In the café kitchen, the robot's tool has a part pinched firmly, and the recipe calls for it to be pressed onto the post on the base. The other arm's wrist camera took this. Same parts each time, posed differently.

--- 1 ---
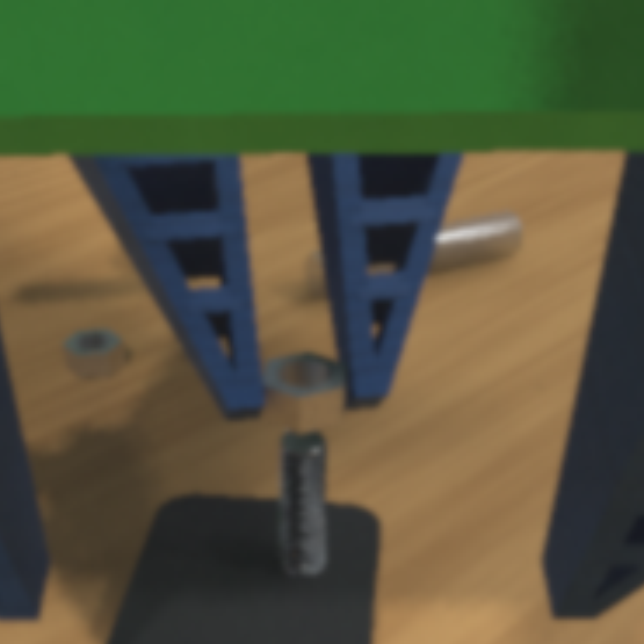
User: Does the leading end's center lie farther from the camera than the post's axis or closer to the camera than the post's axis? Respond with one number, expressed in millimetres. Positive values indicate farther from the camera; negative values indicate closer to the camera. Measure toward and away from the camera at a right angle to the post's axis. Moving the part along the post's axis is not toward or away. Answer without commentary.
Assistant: 0

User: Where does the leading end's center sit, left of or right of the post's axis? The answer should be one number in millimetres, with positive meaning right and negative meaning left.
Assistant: 0

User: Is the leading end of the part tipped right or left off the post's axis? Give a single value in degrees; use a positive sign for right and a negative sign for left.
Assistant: 0

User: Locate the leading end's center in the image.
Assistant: (304, 411)

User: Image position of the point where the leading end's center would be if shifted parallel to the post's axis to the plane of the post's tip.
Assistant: (304, 439)

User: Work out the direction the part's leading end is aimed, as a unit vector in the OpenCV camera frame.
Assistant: [0.01, 0.78, 0.62]

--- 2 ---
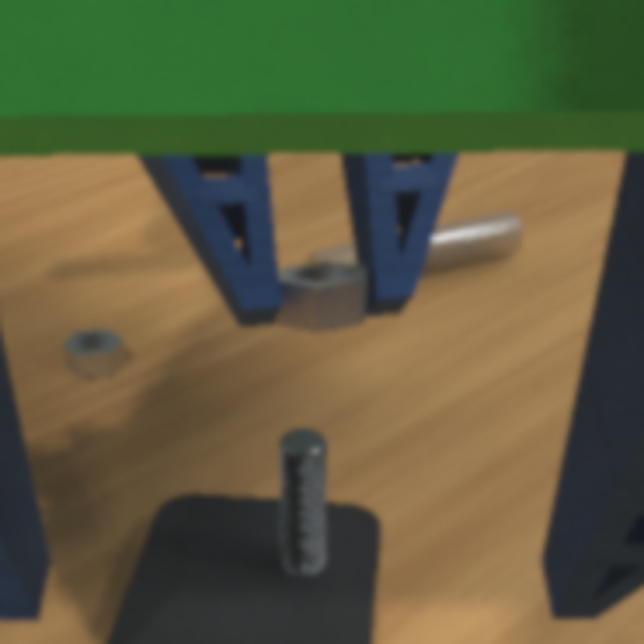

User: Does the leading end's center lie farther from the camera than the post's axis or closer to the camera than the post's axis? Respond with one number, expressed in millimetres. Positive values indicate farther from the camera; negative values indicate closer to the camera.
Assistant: 0

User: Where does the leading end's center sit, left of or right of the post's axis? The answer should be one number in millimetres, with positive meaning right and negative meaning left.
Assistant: 2

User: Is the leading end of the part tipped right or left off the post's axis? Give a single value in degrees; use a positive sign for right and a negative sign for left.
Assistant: 2

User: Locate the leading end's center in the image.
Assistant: (323, 319)

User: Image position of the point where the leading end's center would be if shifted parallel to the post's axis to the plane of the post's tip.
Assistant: (321, 441)

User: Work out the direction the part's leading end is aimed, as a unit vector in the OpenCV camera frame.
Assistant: [0.04, 0.88, 0.48]

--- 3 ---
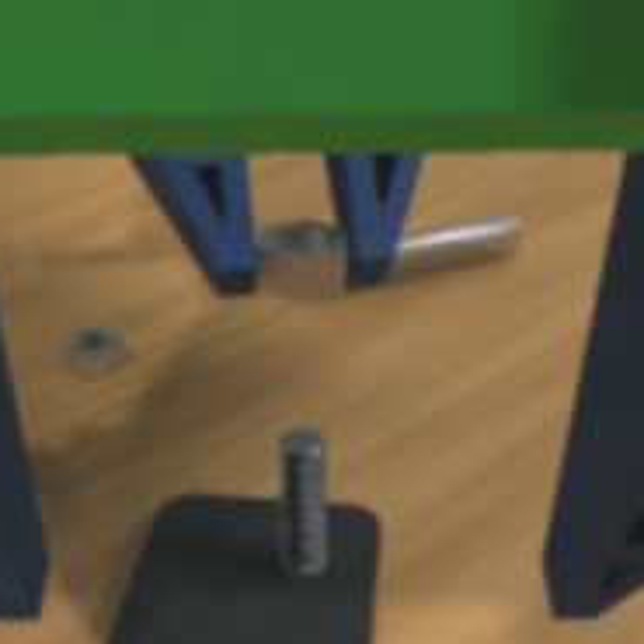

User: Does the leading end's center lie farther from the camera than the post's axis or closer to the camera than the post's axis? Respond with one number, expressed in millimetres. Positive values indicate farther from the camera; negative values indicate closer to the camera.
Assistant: 0

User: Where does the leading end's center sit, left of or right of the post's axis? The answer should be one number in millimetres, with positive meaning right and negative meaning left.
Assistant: 0

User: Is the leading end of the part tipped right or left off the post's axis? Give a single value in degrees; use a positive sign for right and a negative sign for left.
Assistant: 0

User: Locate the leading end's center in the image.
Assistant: (302, 282)

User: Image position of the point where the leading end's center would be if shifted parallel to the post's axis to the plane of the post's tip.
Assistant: (303, 439)

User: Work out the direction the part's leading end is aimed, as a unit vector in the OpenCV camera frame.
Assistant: [0.01, 0.78, 0.62]

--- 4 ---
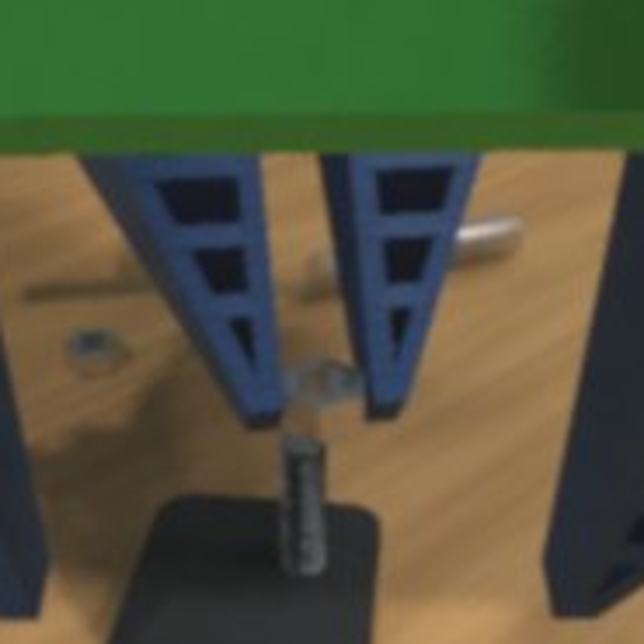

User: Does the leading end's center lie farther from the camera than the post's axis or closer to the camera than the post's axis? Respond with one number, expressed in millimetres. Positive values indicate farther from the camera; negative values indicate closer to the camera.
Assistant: 0

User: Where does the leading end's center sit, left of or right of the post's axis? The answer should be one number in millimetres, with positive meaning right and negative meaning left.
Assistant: 3

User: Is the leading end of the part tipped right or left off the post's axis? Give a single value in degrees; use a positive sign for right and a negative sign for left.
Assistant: 1

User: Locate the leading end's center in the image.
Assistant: (324, 418)

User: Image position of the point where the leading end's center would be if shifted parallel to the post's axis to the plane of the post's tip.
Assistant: (323, 439)

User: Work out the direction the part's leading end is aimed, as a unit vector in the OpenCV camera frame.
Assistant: [0.03, 0.76, 0.65]
